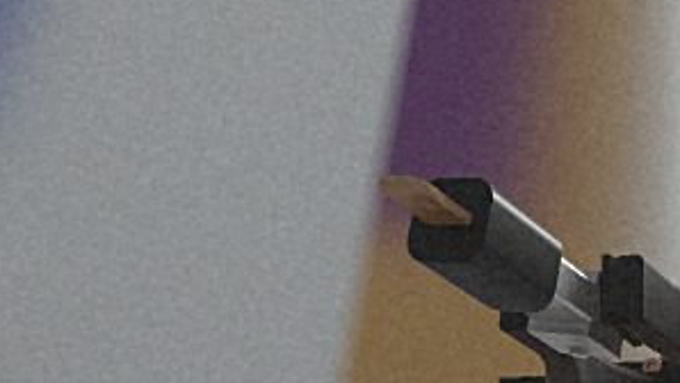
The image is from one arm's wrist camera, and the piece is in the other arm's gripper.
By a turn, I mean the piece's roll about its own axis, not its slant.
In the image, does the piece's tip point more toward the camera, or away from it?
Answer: Toward

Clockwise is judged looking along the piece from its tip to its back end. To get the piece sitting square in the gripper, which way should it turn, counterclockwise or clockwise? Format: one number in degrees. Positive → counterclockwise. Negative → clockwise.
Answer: 8

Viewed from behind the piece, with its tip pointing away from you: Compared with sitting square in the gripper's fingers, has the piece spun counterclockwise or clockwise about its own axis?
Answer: Counterclockwise
